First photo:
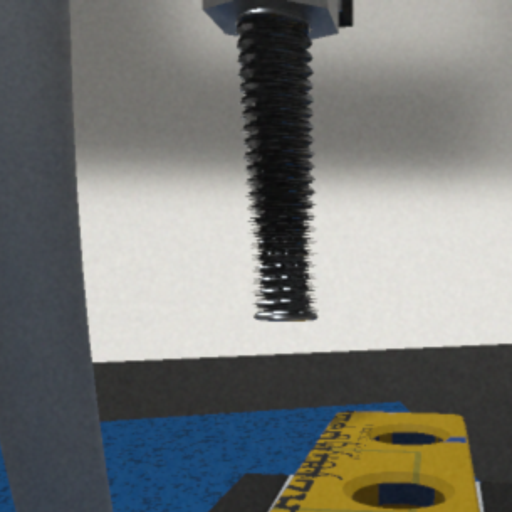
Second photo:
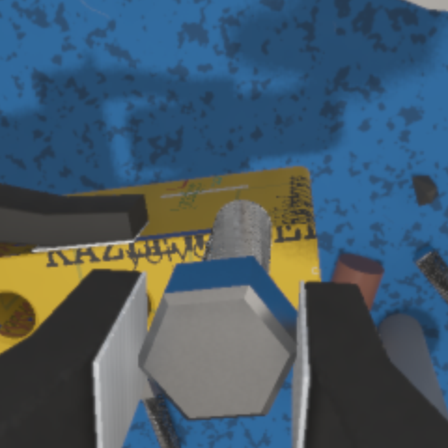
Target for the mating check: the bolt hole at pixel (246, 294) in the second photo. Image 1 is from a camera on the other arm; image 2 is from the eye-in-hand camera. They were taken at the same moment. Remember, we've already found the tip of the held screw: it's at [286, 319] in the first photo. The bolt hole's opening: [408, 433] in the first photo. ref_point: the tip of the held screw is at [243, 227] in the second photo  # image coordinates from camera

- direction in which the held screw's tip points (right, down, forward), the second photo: [0.11, -0.39, 0.92]
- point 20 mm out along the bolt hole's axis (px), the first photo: [410, 350]
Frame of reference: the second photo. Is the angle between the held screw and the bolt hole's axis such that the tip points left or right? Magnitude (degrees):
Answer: 0 degrees
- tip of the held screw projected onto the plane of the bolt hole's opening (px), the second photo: [248, 201]
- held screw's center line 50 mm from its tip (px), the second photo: [227, 302]
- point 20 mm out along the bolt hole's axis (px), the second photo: [242, 321]
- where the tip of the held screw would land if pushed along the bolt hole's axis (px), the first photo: [290, 425]
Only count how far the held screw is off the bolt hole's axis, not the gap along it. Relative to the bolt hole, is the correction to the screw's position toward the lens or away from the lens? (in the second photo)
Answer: Away from the lens
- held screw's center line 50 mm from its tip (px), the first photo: [275, 73]
